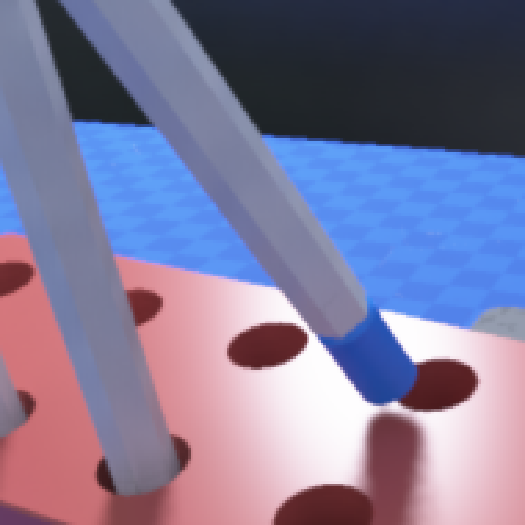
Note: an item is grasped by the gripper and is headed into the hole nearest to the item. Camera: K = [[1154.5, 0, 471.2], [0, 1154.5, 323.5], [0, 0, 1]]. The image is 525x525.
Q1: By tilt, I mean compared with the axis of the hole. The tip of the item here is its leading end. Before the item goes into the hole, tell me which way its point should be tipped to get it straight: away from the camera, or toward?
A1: Toward
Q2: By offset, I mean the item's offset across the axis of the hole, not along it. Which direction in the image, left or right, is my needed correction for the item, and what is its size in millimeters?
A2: Right, 5 mm
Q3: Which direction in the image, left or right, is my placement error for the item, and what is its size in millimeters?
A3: Left, 5 mm
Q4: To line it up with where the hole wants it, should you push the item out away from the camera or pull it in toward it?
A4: Push out
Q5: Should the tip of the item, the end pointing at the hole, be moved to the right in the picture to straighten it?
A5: No
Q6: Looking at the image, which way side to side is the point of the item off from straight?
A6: Right
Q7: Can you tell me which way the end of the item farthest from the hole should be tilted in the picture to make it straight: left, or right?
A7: Right
